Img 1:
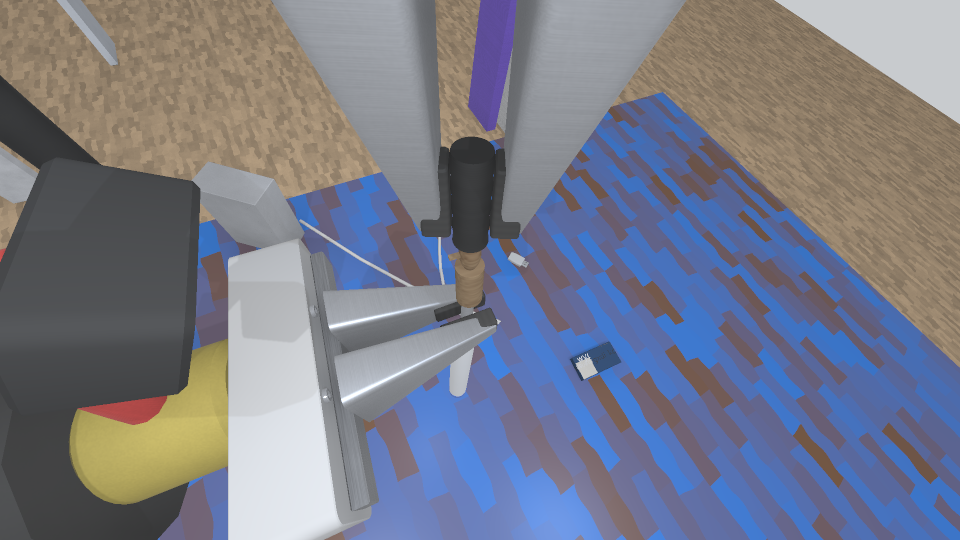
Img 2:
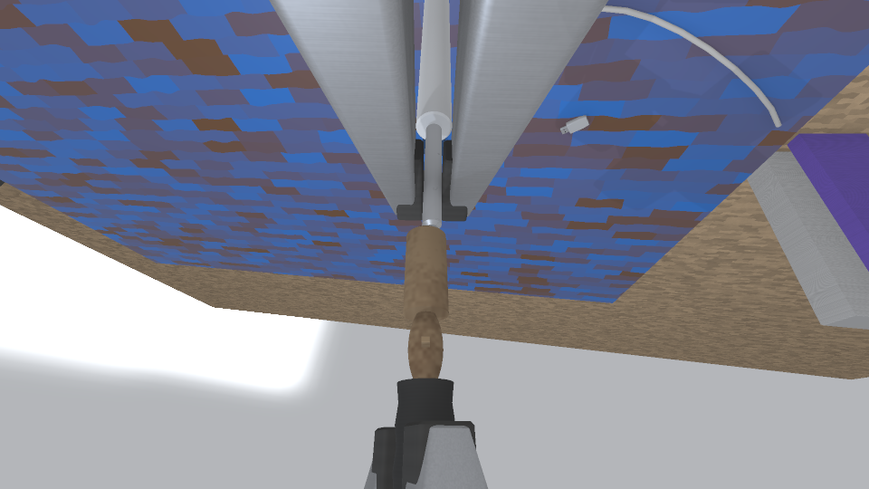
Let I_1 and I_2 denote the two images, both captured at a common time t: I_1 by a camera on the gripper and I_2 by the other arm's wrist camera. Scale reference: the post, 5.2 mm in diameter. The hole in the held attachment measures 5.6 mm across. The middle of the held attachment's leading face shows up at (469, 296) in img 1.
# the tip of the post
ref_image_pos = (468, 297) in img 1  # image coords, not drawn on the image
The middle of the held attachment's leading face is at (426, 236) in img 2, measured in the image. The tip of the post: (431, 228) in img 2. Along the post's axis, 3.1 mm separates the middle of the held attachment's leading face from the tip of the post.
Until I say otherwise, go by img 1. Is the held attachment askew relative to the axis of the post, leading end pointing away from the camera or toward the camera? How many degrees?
0°

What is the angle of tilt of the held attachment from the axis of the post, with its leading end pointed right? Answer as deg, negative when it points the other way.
3

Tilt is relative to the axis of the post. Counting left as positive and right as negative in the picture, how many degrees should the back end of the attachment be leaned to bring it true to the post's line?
-3°

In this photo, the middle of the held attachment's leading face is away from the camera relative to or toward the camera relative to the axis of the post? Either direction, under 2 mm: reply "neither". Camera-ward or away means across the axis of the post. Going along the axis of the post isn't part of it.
neither

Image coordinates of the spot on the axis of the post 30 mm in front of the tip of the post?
(474, 251)

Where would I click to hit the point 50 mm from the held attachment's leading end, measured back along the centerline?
(471, 202)

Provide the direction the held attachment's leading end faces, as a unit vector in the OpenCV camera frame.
[-0.04, 0.57, 0.82]

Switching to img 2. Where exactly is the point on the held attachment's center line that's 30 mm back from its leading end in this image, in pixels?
(425, 357)

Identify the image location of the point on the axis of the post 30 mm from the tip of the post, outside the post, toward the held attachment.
(429, 344)

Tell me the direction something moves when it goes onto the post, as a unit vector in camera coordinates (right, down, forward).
[0.01, -0.86, 0.51]

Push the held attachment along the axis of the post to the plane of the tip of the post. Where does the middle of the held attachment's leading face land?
(426, 226)

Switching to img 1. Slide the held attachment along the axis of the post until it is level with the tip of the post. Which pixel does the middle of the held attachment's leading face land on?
(468, 300)

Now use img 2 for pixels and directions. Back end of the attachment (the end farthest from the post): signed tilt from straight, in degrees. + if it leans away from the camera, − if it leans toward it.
-3°

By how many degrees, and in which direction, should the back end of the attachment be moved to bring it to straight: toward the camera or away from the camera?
3°, away from the camera
